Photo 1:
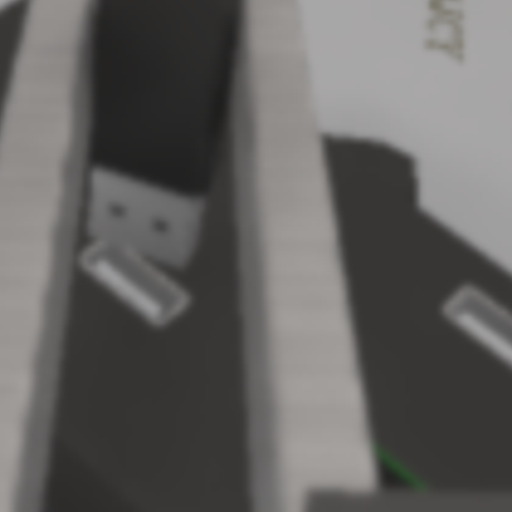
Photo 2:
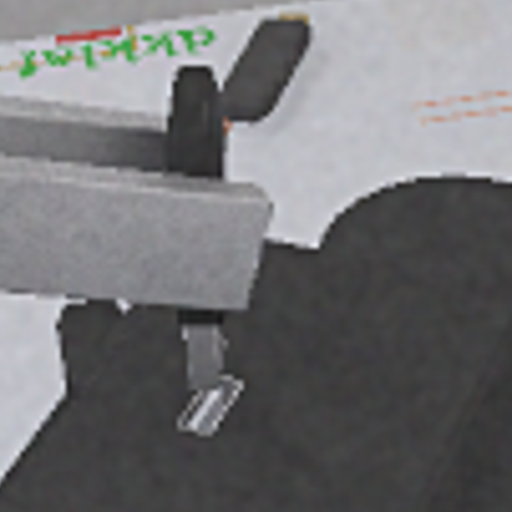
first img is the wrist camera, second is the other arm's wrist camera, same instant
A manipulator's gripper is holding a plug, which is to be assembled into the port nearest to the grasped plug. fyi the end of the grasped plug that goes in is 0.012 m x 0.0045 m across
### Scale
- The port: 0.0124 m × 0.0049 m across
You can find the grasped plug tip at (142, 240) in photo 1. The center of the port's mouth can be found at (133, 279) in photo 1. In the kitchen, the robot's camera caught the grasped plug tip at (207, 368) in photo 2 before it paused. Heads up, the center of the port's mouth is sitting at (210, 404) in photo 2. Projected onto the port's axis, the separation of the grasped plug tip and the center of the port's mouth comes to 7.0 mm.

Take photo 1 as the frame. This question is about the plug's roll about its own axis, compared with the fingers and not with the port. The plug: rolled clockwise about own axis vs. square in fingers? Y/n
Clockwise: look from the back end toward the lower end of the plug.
Yes
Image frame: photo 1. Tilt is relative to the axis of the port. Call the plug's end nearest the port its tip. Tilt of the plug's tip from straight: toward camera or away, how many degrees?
Toward, 2°
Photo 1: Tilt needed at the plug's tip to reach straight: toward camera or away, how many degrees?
Away, 2°
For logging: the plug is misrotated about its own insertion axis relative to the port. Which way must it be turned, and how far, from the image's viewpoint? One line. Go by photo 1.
clockwise 20 degrees
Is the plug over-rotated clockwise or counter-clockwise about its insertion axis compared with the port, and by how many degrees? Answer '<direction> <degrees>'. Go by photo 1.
counter-clockwise 20
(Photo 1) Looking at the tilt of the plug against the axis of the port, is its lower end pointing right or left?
Right
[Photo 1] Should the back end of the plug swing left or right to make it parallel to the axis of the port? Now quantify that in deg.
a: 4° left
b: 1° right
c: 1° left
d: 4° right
d
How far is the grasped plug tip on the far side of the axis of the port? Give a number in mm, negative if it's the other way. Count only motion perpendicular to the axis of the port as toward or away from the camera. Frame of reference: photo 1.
0.0
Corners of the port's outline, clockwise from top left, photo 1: (82, 259), (109, 238), (185, 299), (158, 322)
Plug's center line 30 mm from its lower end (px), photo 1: (166, 39)
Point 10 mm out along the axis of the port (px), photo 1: (145, 223)
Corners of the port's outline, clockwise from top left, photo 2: (212, 376), (241, 383), (208, 432), (179, 425)
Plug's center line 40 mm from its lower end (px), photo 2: (194, 127)
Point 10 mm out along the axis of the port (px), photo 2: (205, 352)
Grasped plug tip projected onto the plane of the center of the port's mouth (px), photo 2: (210, 404)
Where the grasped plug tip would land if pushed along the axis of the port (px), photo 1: (133, 279)
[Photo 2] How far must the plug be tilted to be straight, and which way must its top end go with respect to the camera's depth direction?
4 degrees, top end toward the camera
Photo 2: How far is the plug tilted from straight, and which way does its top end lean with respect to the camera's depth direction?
4 degrees, top end away from the camera
